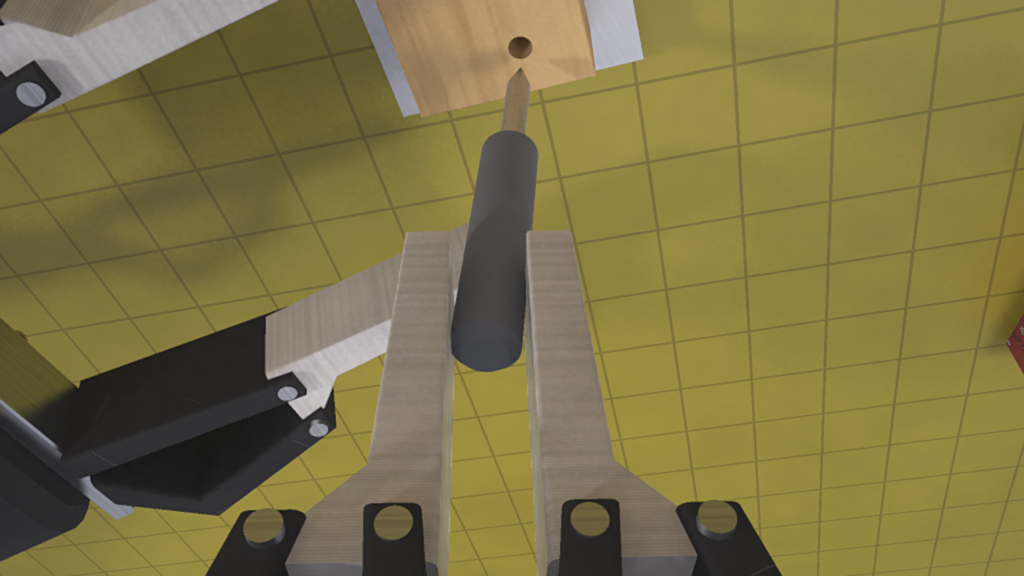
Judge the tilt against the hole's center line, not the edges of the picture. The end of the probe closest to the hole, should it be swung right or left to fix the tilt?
It should be swung left.

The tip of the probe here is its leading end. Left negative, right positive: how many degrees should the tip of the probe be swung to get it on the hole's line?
-4°

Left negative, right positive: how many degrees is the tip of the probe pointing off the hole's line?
4°

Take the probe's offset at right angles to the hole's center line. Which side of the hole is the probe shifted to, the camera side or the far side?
The far side, 2 mm.

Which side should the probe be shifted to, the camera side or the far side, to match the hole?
The camera side, 2 mm.

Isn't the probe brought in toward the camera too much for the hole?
No
